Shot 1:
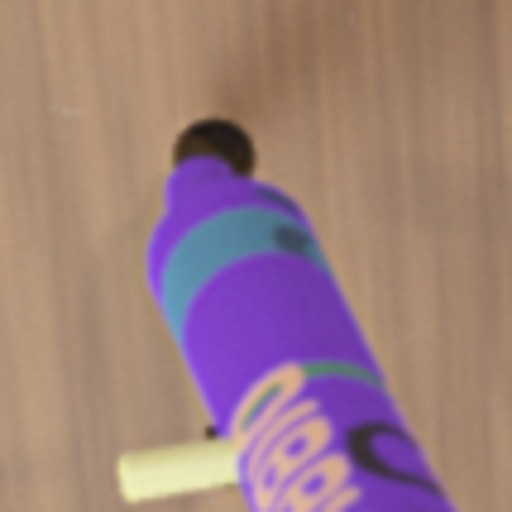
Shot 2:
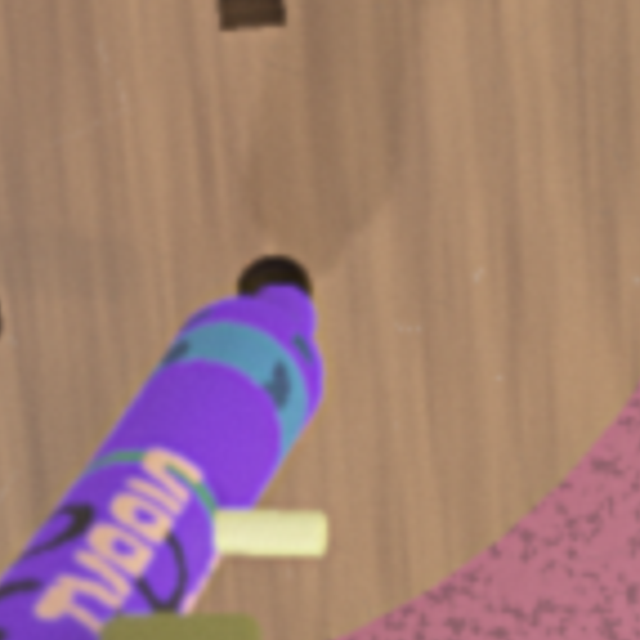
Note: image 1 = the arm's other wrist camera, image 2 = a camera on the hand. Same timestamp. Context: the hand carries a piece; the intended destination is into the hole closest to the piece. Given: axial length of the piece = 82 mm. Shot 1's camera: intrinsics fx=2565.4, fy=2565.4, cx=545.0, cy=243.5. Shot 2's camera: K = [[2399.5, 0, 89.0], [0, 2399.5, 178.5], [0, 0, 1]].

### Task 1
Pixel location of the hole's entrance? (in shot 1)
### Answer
[214, 157]
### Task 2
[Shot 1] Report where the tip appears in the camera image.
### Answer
[201, 192]
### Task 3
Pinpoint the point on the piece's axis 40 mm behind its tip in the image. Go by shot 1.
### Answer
[315, 433]
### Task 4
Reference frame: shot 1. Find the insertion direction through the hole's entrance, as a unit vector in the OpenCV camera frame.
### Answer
[-0.02, -0.36, 0.93]
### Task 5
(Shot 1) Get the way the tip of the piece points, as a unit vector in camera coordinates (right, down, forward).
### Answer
[-0.28, -0.37, 0.89]
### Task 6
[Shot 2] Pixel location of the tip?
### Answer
[282, 317]
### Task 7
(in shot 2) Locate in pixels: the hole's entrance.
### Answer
[274, 291]
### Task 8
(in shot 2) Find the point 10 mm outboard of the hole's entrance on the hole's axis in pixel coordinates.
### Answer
[281, 334]
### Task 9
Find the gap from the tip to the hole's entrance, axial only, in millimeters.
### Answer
6.8 mm
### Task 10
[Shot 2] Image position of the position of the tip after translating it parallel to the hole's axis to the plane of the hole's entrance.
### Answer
[277, 288]
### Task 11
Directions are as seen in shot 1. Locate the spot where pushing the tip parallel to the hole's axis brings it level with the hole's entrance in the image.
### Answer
[211, 160]
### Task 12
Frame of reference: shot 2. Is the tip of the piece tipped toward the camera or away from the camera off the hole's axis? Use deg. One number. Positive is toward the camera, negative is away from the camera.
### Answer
-3
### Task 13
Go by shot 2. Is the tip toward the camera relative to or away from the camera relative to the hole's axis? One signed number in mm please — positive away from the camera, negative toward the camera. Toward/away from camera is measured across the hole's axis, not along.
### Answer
-0.2
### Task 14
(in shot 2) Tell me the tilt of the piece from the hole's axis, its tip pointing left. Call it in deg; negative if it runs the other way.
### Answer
-15
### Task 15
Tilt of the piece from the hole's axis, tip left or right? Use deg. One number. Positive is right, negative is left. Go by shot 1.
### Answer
-15
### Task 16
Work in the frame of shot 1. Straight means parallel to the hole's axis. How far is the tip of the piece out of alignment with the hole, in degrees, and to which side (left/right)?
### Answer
15 degrees, left
